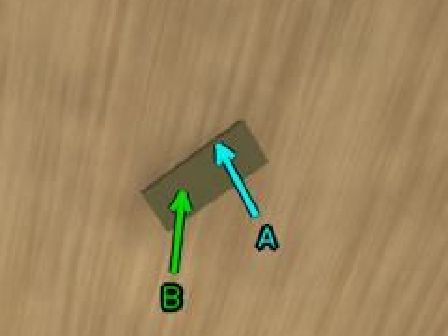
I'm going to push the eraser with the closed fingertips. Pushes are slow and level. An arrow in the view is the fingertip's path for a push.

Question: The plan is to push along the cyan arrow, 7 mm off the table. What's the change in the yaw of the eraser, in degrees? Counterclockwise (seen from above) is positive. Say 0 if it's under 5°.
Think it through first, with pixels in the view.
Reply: The push goes from (255, 214) to (218, 146).
In the view, it goes mostly up.
The center of mass is at (202, 177).
The push's line passes right of the center of mass.
Pushing up, right of the center of mass, turns it counterclockwise.
Answer: 47
